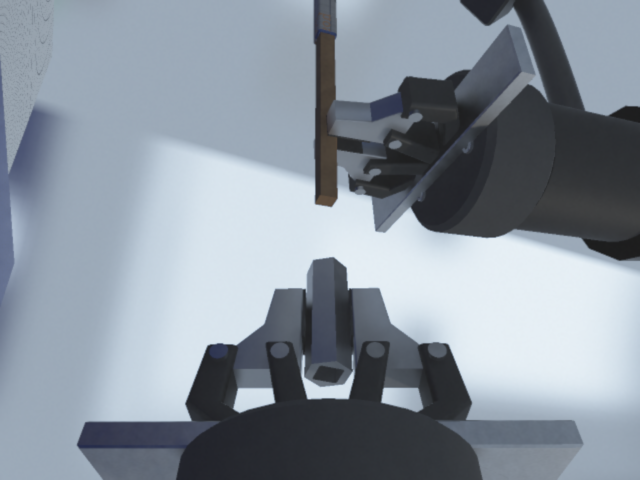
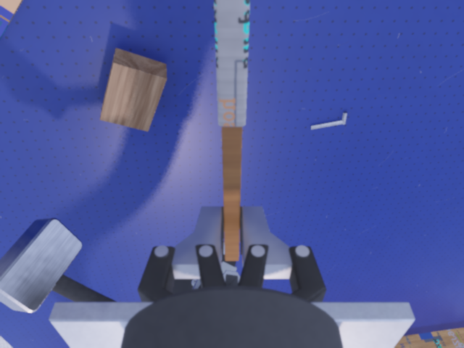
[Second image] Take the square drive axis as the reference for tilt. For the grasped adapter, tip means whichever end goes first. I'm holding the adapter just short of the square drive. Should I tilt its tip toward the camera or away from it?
Away from the camera.
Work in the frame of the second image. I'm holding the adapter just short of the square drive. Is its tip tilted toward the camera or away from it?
Toward the camera.
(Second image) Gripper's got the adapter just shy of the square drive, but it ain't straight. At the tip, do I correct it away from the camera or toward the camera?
Away
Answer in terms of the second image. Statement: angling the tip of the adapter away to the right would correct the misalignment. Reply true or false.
false
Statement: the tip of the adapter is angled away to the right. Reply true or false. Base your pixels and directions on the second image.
true
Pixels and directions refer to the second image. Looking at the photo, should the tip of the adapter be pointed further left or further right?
It should be pointed further left.
